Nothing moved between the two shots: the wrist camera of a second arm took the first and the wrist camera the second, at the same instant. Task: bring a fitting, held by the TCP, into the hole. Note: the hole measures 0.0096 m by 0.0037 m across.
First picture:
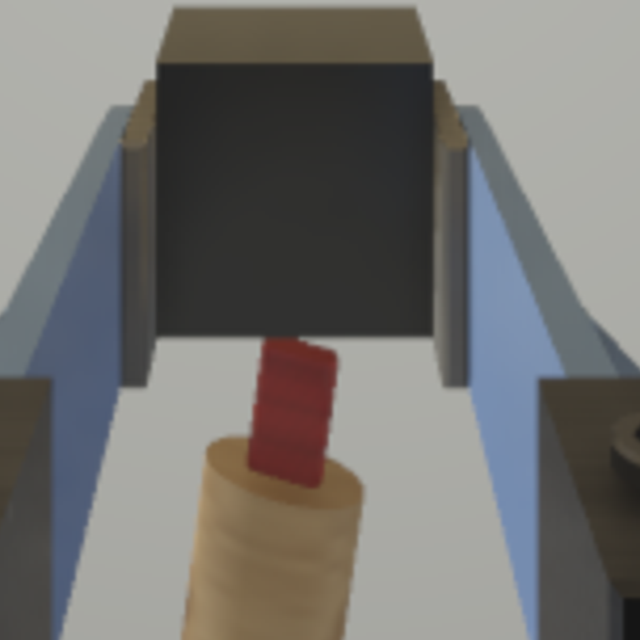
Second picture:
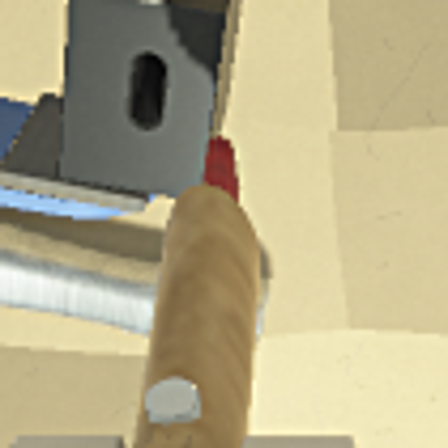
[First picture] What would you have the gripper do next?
Swing the fitting's rear end 7° to the right and 4° nearer to the camera, pivoting on its leading end. Turn it 14° clockwise, as seen from its rear end. Shift the fitting 0.8 mm to the right and 10.7 mm nearer to the camera. Then push it straight in.
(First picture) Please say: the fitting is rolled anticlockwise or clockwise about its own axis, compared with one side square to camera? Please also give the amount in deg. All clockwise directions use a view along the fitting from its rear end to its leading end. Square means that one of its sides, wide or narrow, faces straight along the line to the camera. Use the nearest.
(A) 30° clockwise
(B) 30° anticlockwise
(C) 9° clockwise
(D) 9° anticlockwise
D
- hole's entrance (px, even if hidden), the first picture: (308, 286)
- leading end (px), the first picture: (301, 348)
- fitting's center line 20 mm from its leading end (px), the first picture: (278, 515)
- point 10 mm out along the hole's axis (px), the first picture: (308, 383)
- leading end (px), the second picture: (224, 166)
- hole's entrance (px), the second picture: (147, 91)
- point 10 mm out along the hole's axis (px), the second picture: (132, 132)
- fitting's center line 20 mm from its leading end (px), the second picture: (210, 288)
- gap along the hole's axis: 12.5 mm
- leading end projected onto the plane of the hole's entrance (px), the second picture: (237, 113)
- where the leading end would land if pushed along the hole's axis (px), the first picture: (301, 236)
